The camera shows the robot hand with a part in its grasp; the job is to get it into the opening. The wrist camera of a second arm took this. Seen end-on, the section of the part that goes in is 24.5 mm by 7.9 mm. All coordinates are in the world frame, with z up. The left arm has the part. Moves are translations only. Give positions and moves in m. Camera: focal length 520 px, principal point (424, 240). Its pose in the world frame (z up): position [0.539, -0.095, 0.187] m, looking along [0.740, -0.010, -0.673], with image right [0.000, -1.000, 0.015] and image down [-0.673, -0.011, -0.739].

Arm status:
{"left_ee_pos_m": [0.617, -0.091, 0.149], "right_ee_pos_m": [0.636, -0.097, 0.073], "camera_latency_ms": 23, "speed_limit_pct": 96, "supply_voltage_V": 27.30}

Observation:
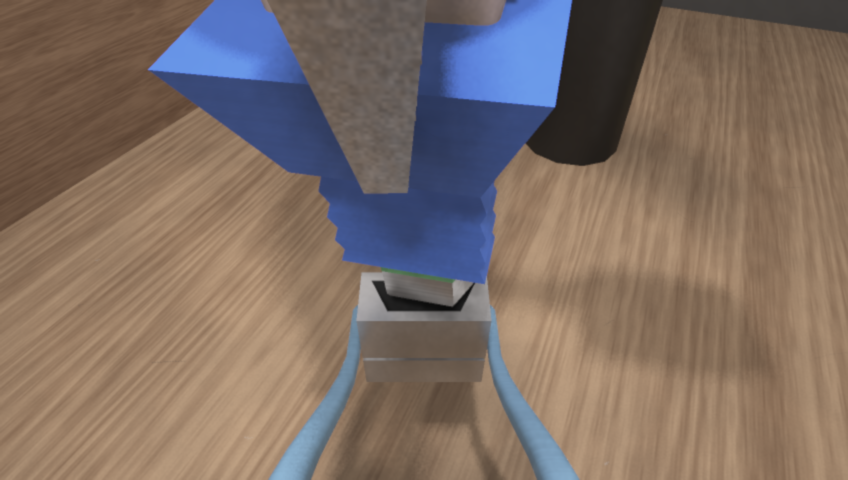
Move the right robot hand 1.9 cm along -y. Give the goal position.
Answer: [0.636, -0.116, 0.073]
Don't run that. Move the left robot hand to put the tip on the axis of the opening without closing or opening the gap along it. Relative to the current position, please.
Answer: [0.000, 0.000, 0.000]
